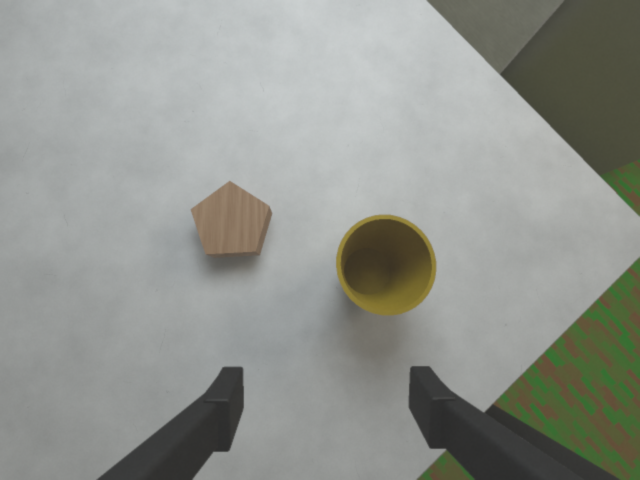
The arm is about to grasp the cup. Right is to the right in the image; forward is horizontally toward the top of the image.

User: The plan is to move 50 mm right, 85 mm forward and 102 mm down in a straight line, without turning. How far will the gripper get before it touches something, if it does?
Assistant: About 93 mm
